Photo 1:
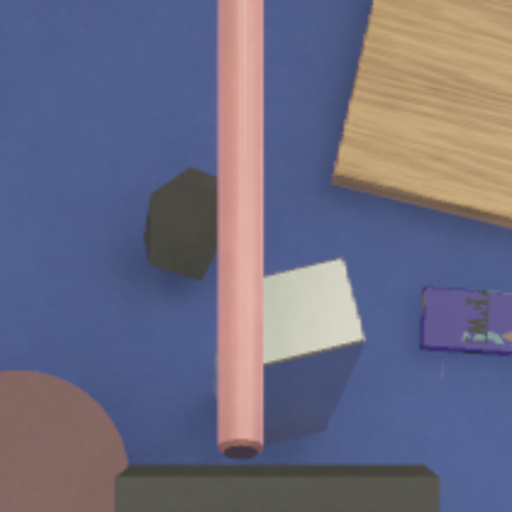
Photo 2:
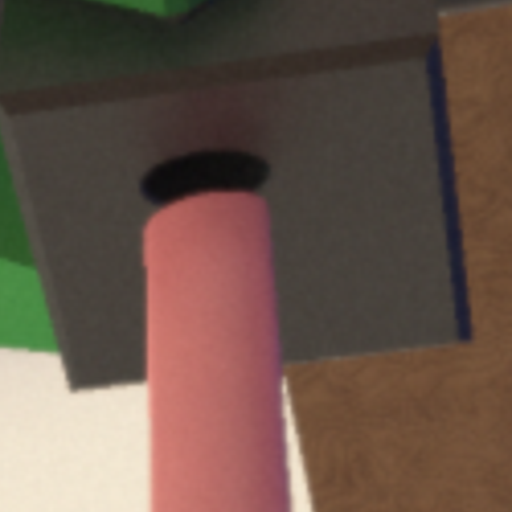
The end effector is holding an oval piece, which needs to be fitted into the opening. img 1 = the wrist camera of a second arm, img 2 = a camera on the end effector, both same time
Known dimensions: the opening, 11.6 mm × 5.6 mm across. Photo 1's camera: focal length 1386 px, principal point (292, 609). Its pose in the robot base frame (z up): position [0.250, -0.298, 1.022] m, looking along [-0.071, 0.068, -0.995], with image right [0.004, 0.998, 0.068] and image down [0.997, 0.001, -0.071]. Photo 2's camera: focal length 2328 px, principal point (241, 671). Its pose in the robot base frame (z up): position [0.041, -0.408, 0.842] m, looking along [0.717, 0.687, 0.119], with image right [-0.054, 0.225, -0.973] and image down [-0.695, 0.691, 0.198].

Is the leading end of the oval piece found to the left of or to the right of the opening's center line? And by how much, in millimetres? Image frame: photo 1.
1.6 mm right

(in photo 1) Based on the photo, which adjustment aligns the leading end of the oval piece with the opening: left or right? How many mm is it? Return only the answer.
1.6 mm left

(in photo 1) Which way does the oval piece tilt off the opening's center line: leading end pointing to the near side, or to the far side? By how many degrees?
2.5 deg to the near side

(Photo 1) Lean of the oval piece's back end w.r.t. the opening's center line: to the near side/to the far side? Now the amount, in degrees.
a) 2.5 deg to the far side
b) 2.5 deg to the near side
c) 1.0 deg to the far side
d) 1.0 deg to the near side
a

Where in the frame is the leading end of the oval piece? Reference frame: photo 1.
(240, 452)

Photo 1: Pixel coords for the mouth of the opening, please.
(226, 480)

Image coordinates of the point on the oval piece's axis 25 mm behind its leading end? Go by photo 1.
(240, 241)

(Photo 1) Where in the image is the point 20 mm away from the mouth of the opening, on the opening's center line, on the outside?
(226, 309)

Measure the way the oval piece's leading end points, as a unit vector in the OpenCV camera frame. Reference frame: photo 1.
[0.00, 1.00, -0.05]

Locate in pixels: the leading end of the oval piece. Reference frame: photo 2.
(207, 216)

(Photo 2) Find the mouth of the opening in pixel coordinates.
(206, 180)

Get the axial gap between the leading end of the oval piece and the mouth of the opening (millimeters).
3.2

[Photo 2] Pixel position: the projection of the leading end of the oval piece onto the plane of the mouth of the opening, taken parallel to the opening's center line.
(207, 196)

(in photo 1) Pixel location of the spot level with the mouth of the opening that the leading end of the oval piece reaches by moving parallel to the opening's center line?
(240, 480)

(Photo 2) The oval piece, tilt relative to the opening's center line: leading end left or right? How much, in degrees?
2.4 deg left

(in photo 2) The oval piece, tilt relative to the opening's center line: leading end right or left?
Left
